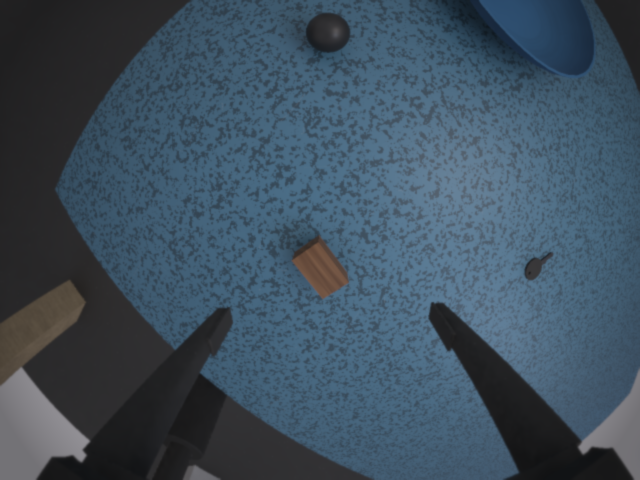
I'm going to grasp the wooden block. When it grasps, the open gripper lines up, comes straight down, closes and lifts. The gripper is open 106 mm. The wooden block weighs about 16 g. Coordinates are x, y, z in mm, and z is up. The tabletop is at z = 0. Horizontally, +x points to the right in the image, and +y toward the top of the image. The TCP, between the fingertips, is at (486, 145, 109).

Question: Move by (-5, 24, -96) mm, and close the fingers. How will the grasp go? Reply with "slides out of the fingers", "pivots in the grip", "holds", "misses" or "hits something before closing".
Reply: misses
